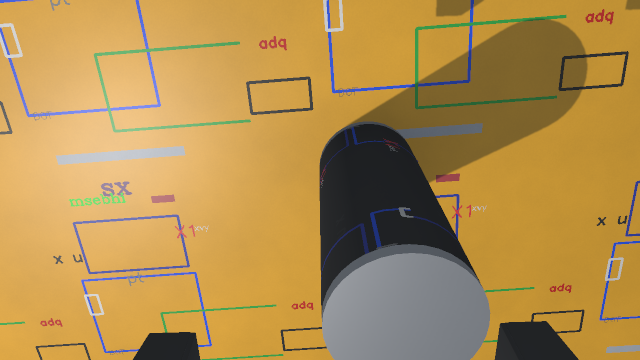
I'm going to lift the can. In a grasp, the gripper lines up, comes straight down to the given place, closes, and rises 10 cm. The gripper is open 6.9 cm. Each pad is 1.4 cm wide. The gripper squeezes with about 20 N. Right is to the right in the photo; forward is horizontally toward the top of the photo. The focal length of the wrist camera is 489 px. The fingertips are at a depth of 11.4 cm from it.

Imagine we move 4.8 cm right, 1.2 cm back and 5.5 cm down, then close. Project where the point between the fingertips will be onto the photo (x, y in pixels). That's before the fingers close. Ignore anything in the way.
(476, 262)

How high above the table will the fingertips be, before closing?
11.4 cm

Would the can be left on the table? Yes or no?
Yes

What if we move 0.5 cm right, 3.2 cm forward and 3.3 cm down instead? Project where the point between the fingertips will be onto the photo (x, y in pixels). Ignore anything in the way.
(362, 171)

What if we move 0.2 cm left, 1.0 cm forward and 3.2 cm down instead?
(335, 241)

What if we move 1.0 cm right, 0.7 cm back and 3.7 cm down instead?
(373, 282)

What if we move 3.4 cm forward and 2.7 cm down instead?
(344, 171)
